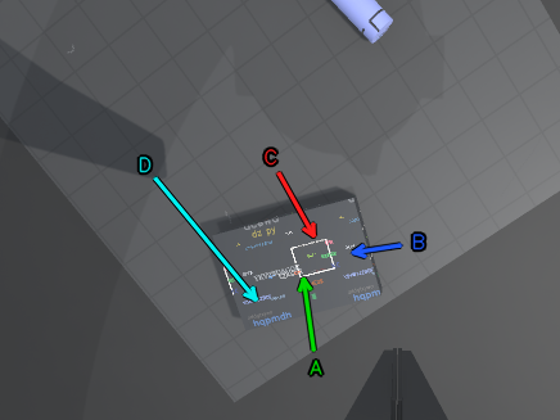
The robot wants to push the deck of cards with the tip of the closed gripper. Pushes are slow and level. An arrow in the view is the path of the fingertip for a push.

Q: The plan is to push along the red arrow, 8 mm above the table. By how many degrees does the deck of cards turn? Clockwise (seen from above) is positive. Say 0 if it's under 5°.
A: 20
